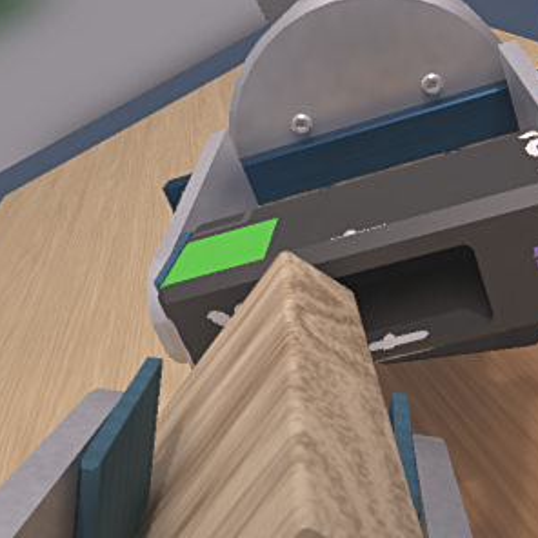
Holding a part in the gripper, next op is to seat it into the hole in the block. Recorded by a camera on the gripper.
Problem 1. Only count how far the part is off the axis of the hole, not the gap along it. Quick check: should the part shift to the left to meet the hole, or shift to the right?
It should shift to the right.
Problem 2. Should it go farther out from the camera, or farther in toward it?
Farther in toward the camera, 7.5 mm.
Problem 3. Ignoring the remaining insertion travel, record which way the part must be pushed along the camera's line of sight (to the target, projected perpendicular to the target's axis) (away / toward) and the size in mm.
Toward, 7.5 mm
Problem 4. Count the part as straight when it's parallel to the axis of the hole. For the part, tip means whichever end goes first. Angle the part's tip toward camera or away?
toward
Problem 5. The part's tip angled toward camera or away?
away
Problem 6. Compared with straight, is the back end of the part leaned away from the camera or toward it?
Toward the camera
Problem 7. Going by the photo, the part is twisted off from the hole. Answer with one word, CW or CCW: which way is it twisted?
CCW
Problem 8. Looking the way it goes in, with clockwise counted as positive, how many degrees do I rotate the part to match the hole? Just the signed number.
+34
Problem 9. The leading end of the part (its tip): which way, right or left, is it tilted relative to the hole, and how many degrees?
Left, 9°
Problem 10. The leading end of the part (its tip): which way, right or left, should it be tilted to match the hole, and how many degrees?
Right, 9°
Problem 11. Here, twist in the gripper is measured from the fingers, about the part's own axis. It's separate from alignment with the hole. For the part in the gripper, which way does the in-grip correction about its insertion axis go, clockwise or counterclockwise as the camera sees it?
counterclockwise
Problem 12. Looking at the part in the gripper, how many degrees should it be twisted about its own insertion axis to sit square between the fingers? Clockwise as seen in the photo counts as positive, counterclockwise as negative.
-29°
